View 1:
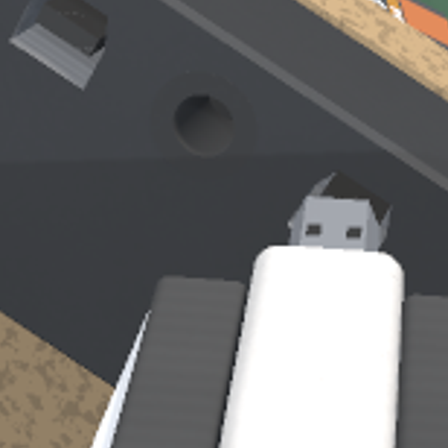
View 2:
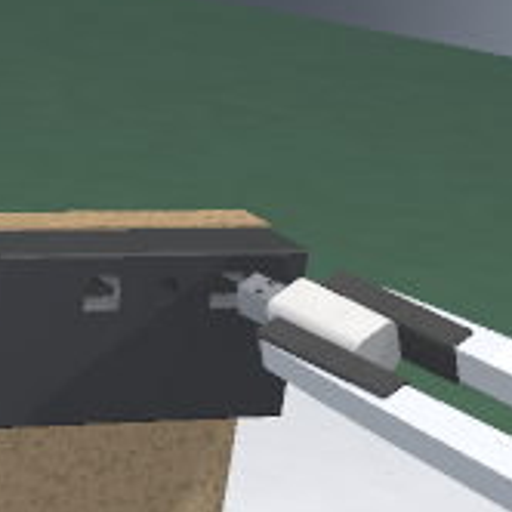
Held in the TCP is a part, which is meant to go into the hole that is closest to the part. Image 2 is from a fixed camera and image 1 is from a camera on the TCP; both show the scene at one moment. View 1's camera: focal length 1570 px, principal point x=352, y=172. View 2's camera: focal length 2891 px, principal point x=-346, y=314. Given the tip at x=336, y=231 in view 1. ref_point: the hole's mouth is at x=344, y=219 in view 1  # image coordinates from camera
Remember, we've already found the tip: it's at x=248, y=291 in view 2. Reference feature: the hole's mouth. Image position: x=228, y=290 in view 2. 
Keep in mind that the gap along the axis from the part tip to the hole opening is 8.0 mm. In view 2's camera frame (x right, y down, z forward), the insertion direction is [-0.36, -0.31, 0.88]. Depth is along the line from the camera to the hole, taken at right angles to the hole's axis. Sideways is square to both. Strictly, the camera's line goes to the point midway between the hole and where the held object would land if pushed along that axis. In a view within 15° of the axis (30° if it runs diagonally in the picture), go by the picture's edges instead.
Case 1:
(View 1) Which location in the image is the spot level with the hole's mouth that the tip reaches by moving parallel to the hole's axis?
x=355, y=200

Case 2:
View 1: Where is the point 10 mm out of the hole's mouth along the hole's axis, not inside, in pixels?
x=318, y=259

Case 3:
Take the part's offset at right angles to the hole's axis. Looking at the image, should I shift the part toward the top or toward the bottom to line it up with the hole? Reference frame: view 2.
Shift it toward the bottom of the image.

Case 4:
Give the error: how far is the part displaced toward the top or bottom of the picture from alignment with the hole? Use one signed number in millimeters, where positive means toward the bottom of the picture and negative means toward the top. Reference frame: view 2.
-2 mm

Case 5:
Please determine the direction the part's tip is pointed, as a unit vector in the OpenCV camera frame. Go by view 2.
[-0.56, -0.36, 0.75]

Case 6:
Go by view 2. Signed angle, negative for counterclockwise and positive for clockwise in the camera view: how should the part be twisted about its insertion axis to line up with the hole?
27°

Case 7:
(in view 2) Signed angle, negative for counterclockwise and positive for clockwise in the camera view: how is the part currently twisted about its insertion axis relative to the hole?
-27°

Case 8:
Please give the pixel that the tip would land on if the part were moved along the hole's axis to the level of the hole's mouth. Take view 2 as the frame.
x=229, y=280

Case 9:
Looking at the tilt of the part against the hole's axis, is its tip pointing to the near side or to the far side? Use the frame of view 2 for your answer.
near side

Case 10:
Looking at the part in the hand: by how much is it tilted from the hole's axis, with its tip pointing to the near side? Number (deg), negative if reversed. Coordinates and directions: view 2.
14

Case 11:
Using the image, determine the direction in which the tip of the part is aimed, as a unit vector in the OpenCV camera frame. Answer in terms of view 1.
[0.06, -0.51, 0.86]

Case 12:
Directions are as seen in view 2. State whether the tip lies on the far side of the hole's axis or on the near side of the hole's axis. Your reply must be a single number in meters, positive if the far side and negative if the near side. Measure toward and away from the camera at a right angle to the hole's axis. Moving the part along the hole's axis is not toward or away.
-0.001

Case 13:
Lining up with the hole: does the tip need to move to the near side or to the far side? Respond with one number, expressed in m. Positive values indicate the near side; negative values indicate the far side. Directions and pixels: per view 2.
-0.001

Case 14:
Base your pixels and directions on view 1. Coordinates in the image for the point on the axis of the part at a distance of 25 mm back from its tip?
x=315, y=405

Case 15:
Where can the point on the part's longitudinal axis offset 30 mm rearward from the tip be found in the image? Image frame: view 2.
x=348, y=339

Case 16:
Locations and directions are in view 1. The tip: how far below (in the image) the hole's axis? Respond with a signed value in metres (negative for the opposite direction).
-0.002

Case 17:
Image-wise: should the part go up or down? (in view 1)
Down

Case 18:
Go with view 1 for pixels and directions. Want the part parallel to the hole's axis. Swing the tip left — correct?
no

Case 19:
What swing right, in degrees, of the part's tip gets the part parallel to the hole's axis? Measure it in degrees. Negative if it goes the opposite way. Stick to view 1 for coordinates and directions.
10
